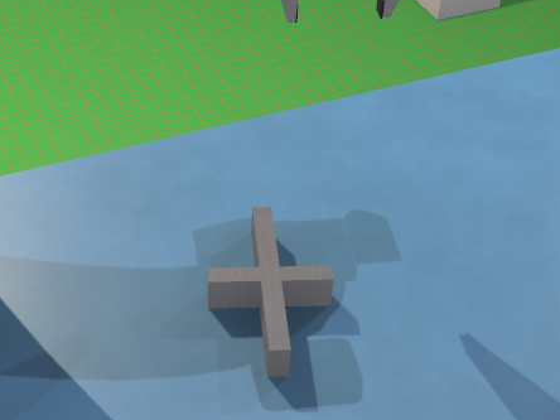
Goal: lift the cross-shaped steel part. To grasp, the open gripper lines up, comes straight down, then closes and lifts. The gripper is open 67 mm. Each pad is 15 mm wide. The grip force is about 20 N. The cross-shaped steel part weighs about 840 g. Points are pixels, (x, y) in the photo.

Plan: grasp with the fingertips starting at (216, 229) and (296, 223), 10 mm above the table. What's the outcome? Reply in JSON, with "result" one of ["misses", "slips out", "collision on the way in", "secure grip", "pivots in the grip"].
{"result": "pivots in the grip"}
